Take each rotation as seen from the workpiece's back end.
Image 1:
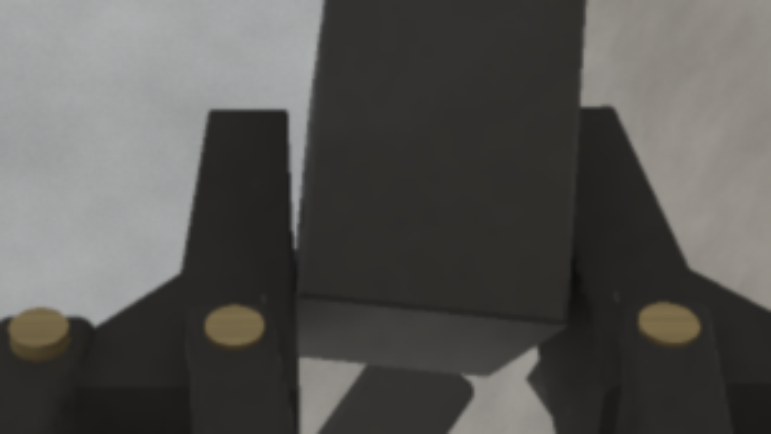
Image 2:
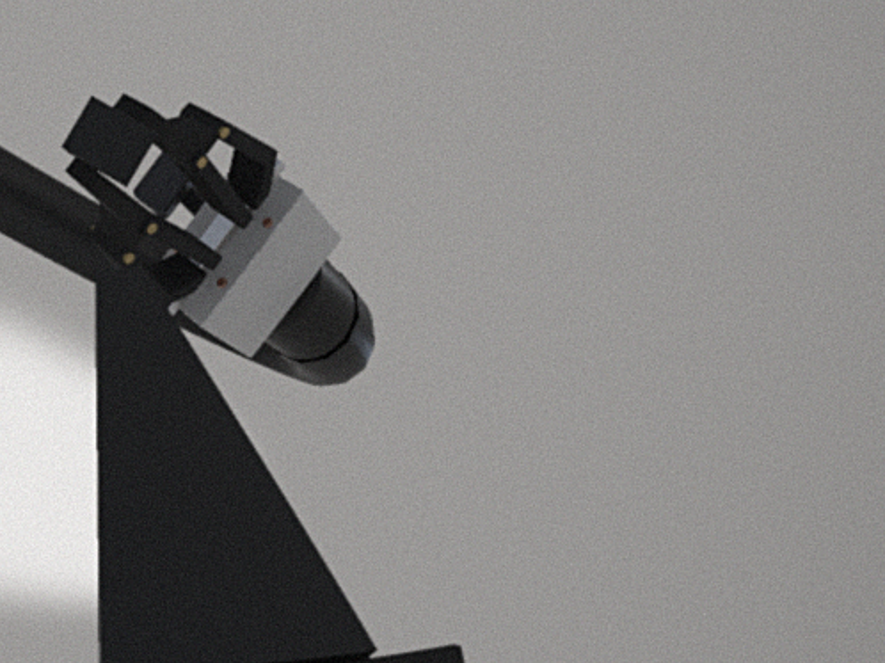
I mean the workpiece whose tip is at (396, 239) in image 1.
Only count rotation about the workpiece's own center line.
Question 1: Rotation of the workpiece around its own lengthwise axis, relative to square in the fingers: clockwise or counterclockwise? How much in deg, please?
Clockwise, 6°
